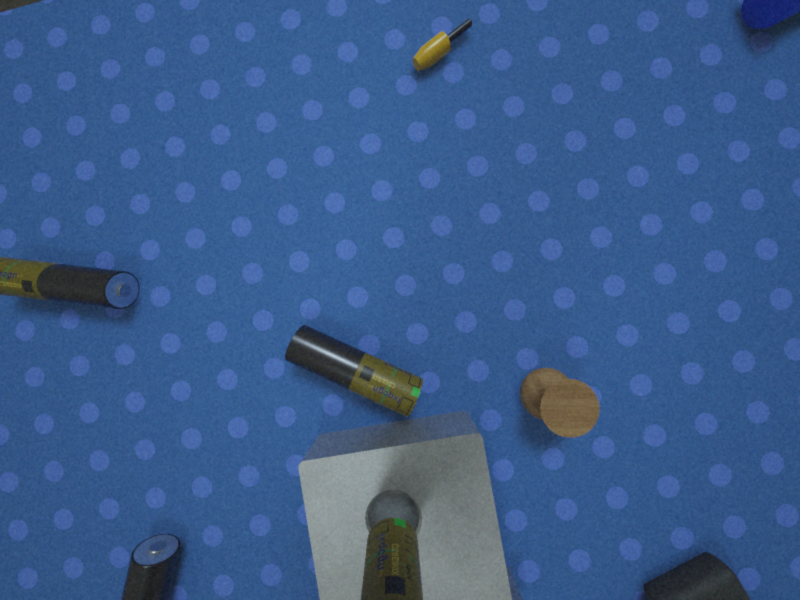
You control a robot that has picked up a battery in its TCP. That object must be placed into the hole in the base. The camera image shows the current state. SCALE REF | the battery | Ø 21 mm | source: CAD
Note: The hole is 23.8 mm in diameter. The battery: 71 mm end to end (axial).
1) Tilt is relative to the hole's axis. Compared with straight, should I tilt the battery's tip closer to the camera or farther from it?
Farther from the camera.
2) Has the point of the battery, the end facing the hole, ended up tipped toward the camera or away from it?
Toward the camera
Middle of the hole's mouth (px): (393, 518)
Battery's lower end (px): (392, 541)
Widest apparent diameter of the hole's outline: 53 px
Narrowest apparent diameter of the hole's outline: 51 px
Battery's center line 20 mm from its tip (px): (392, 590)
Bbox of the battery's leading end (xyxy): [367, 517, 417, 566]
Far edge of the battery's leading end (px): (391, 566)
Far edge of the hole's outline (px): (392, 545)
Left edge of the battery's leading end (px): (367, 540)
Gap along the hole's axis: 13 mm
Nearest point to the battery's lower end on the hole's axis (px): (392, 541)
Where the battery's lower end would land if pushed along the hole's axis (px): (393, 518)
